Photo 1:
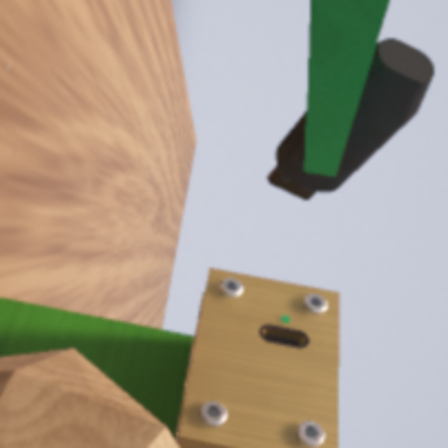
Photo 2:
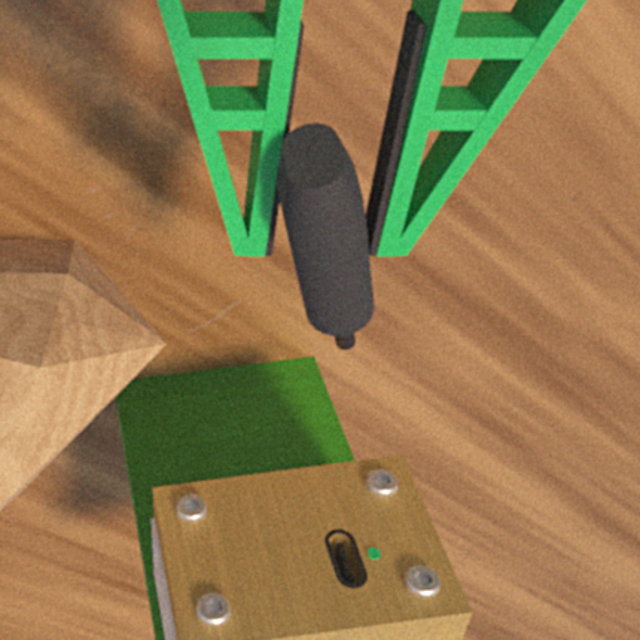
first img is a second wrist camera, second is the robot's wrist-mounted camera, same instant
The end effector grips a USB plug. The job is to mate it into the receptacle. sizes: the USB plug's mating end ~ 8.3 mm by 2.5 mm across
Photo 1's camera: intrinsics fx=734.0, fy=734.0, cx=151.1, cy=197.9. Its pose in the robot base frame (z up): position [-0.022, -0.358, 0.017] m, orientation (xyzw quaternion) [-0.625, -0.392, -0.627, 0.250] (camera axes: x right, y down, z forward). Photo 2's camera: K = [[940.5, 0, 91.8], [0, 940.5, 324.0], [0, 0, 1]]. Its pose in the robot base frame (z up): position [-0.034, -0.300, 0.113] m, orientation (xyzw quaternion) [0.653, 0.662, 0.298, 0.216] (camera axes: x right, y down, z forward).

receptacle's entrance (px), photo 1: [284, 336]
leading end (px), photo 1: [288, 187]
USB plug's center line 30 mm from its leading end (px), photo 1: [387, 81]
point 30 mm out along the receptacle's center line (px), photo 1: [316, 237]
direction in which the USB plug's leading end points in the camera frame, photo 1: [-0.27, 0.45, 0.85]
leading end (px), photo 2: [341, 322]
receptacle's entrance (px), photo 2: [345, 558]
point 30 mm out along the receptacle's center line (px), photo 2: [370, 430]
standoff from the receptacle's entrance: 0.043 m
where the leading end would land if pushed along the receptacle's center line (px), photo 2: [313, 520]
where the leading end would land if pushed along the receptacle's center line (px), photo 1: [247, 340]

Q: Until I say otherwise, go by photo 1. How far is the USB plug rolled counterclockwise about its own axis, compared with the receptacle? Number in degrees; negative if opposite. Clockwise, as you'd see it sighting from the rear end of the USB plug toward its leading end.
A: -6

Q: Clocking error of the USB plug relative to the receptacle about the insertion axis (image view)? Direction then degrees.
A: CW 6 deg

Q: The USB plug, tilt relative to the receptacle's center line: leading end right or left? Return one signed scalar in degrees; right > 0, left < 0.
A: -17

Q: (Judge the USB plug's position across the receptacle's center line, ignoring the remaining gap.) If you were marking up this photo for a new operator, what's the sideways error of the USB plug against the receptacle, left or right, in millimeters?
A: Left, 7 mm

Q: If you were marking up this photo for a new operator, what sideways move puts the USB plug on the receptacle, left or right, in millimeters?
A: Right, 7 mm

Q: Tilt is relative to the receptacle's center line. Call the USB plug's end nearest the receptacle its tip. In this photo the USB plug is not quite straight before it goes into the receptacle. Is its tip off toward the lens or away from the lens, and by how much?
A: Away from the lens, 13°

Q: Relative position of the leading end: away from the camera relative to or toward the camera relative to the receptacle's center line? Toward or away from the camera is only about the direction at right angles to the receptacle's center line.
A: toward

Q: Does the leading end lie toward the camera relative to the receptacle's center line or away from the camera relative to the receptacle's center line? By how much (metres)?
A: toward, 0.004 m

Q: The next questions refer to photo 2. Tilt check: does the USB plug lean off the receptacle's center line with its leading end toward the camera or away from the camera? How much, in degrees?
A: away, 20 degrees

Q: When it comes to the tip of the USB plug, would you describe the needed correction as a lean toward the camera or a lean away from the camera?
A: Toward
